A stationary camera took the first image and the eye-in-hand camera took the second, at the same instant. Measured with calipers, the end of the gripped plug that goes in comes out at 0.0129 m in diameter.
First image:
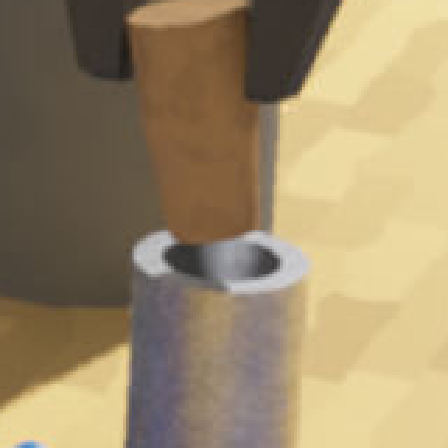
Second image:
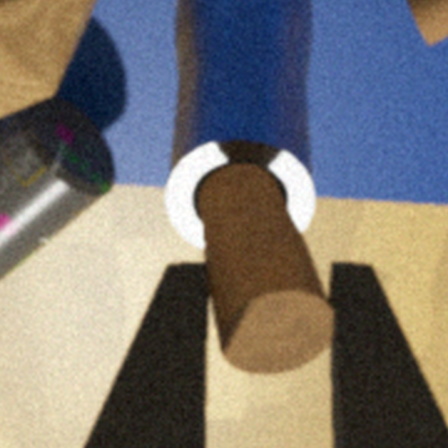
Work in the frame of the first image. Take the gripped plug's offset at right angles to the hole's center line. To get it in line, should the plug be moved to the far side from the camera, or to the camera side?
To the far side from the camera, 4.9 mm.
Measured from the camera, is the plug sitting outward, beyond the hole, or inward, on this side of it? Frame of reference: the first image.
Inward
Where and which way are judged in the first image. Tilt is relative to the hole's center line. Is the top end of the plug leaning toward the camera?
No
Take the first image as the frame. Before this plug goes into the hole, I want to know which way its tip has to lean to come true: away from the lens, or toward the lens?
Away from the lens
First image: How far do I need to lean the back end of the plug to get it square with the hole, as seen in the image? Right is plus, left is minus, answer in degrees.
10.1°
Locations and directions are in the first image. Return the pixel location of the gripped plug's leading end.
(214, 230)
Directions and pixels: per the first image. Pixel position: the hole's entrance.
(221, 259)
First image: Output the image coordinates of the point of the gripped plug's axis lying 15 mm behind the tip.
(198, 100)
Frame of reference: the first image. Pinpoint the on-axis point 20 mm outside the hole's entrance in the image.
(231, 92)
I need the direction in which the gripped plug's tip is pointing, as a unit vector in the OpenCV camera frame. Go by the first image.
[0.13, 0.98, 0.17]
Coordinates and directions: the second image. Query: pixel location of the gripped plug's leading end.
(237, 195)
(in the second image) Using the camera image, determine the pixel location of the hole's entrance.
(240, 201)
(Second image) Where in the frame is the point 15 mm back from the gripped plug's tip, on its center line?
(260, 273)
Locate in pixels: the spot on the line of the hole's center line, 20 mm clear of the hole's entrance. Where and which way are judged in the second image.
(238, 299)
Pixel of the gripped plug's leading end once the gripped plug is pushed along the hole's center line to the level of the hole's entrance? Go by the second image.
(238, 170)
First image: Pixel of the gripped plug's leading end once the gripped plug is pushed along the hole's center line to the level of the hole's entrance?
(212, 274)
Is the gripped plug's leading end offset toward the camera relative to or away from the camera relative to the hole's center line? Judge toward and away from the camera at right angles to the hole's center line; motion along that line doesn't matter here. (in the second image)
Toward
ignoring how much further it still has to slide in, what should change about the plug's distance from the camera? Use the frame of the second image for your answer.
make it farther
